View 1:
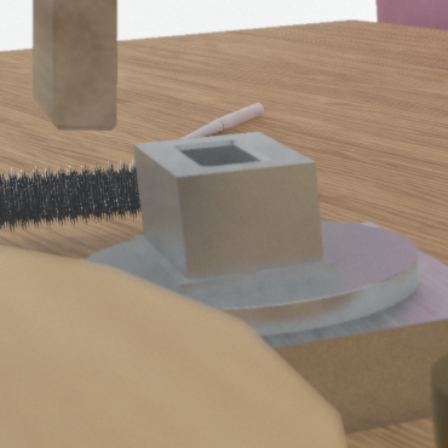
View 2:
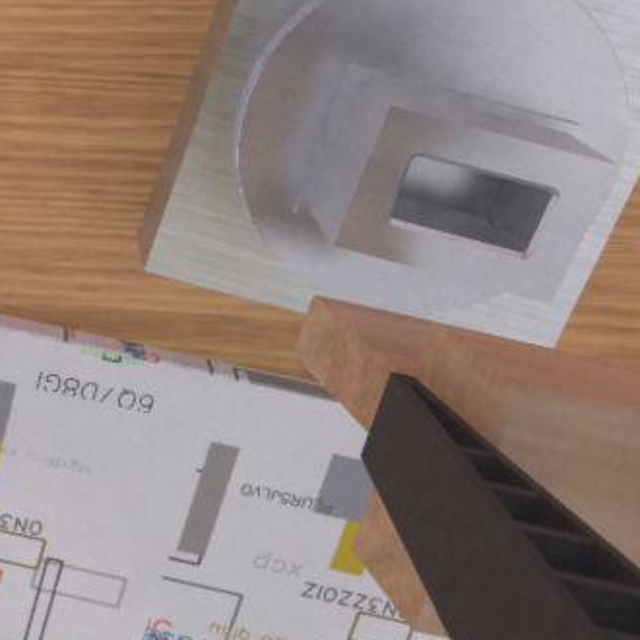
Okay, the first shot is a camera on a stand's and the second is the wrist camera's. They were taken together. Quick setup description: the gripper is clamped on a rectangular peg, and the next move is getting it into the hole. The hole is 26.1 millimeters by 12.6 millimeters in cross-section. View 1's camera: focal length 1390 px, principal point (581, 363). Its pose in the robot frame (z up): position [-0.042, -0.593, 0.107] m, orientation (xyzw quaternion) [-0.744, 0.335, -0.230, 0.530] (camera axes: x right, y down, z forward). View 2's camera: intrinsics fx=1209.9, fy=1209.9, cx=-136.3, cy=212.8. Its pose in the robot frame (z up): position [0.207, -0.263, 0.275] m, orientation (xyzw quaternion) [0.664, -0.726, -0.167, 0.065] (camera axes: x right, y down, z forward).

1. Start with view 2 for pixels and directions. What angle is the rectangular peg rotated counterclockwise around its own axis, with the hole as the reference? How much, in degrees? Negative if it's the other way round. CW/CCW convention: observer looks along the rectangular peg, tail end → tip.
+1

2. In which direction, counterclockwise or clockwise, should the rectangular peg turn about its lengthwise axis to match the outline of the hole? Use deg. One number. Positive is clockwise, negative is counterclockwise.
+1

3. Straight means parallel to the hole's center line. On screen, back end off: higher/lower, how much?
Higher, 5°

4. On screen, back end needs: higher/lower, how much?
Lower, 5°

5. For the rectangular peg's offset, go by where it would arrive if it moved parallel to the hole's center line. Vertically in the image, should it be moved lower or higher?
Higher

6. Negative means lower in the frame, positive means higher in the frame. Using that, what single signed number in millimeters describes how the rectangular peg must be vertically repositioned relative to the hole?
+23.7 mm

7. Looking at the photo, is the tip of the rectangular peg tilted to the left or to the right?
To the left.

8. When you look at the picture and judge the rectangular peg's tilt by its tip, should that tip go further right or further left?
The tip should go further right.

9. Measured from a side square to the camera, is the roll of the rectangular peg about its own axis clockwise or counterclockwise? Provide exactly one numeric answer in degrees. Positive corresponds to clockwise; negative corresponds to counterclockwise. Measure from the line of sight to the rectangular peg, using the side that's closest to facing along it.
-27
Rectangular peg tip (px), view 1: (73, 116)
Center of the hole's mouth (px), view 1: (221, 152)
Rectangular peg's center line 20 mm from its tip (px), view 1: (73, 19)
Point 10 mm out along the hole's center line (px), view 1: (216, 105)
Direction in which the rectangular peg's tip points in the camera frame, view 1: [-0.13, 0.92, 0.36]
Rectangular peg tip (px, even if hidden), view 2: (367, 337)
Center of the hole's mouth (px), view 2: (472, 206)
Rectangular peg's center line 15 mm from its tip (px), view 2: (401, 367)
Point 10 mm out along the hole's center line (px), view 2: (491, 225)
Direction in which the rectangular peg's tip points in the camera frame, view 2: [0.01, -0.25, 0.97]
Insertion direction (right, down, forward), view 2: [0.13, -0.33, 0.94]
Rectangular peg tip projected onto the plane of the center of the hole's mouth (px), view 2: (355, 318)
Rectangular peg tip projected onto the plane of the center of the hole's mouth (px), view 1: (79, 156)

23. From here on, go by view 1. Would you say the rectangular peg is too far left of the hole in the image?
Yes

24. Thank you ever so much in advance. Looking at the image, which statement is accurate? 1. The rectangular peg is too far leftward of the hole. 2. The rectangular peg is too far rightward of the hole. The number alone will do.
1
